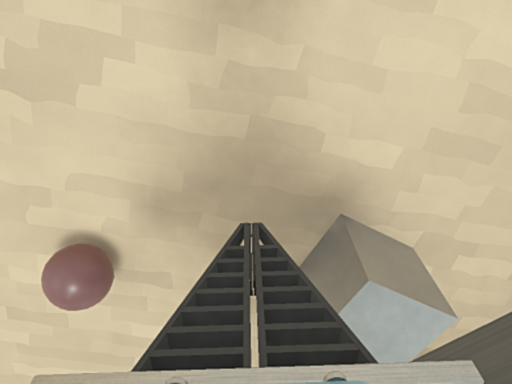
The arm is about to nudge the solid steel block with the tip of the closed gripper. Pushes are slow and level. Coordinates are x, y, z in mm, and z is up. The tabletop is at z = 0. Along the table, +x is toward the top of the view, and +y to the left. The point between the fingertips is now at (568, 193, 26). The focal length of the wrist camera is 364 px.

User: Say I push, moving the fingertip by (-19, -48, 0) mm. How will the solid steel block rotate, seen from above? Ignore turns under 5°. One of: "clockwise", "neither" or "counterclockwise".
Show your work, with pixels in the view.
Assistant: The push goes from (251, 229) to (361, 263).
In the view, it goes mostly right.
The center of mass is at (365, 292). Projected to the push's height, it's at (367, 296).
The push's line passes above the center of mass.
Pushing right, above the center of mass, turns it clockwise.
Answer: clockwise

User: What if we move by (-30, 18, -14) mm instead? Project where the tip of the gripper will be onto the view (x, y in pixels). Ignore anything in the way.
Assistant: (213, 263)

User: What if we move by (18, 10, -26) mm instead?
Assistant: (227, 161)

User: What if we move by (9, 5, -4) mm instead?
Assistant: (238, 204)

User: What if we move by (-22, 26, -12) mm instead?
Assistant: (195, 254)

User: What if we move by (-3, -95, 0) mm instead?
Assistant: (479, 231)

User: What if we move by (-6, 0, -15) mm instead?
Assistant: (250, 220)
